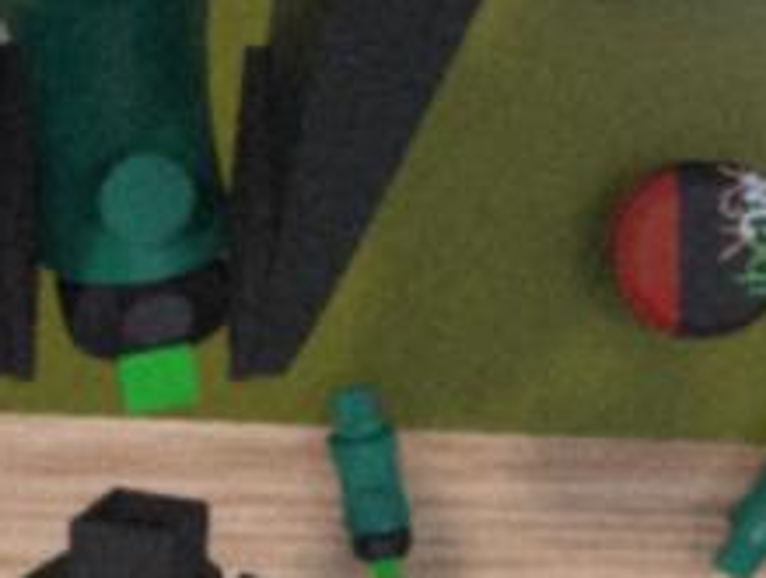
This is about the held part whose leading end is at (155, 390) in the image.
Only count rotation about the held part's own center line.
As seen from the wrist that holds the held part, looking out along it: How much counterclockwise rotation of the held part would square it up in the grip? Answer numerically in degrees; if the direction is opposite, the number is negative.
-10

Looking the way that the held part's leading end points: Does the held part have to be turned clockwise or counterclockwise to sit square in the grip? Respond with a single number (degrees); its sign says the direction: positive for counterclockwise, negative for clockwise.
-10

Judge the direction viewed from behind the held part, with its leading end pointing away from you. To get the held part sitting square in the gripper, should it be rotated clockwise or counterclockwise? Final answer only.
Clockwise
